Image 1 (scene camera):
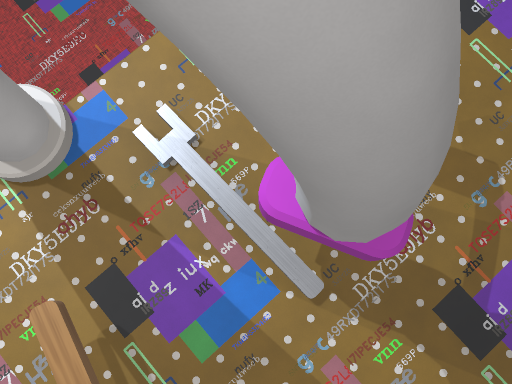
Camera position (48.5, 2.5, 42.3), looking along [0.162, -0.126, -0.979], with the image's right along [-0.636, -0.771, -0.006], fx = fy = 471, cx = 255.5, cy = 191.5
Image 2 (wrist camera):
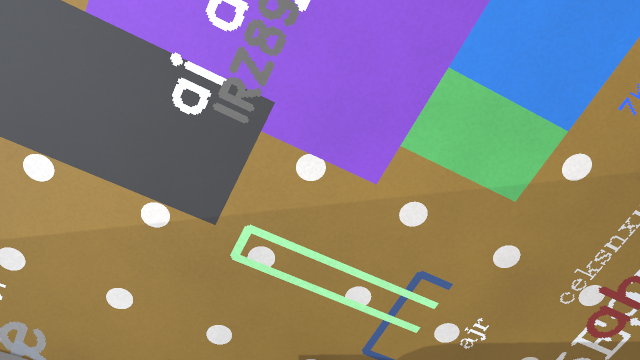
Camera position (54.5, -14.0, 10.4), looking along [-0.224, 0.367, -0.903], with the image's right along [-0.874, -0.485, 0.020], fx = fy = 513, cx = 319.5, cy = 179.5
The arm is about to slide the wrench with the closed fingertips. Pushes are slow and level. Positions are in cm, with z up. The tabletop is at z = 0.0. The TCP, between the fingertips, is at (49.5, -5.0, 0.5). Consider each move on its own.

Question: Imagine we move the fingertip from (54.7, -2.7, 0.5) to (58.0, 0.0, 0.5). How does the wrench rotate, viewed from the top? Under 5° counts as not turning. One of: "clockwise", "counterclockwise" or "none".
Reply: none

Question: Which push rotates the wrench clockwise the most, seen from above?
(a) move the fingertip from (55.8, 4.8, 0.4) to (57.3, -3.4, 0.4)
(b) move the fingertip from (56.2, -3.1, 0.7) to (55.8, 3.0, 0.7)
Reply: (b)

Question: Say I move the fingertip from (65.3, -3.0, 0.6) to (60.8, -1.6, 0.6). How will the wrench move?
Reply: It slides along with almost no turn.

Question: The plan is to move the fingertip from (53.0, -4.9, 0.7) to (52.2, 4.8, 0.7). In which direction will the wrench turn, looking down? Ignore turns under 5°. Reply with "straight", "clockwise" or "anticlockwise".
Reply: clockwise

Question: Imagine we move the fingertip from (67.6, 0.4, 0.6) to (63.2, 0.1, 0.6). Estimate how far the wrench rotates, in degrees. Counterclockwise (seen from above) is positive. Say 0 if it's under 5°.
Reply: 0

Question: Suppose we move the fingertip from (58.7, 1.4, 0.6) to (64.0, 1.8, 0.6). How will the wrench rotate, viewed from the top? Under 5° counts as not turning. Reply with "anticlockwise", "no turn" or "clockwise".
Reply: no turn
